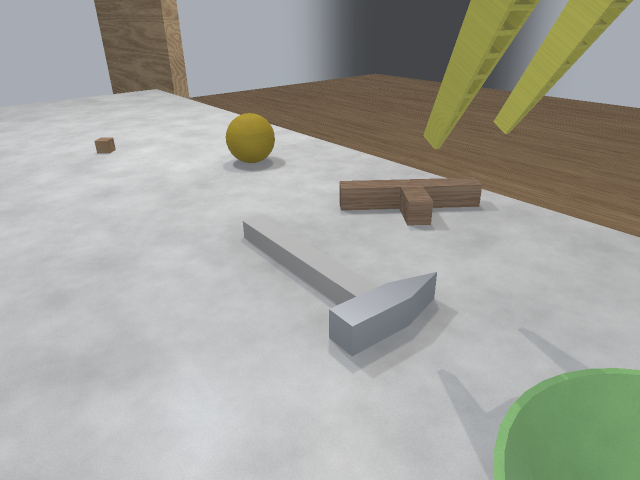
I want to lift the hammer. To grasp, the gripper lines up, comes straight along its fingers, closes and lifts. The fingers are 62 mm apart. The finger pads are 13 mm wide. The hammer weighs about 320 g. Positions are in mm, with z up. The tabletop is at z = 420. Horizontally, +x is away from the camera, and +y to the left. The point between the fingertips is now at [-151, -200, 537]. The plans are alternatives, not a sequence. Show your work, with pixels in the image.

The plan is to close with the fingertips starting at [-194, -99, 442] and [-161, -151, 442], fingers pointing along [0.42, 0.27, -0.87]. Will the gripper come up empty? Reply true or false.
Open fingertips: [317, 293] and [389, 267]
Their height above the table: 22 mm
Way in: clear.
Between the pads: nothing. They close 2 mm short of it.
Answer: true

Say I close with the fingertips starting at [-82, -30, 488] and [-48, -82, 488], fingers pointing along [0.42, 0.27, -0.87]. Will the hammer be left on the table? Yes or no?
Open fingertips: [234, 175] and [298, 163]
Their height above the table: 68 mm
Way in: clear.
Between the pads: nothing. They close 94 mm to the side of it.
Answer: Yes

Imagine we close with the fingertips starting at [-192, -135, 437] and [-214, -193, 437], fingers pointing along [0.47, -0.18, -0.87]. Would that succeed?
Open fingertips: [371, 298] and [466, 316]
Their height above the table: 17 mm
Way in: a finger hits the hammer at [363, 298].
Answer: No.
